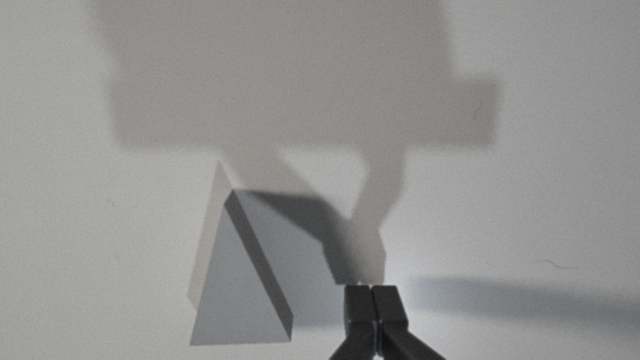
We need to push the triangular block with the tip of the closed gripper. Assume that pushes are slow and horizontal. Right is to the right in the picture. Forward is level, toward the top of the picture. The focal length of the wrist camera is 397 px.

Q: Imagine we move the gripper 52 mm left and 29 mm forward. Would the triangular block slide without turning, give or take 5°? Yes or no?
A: No
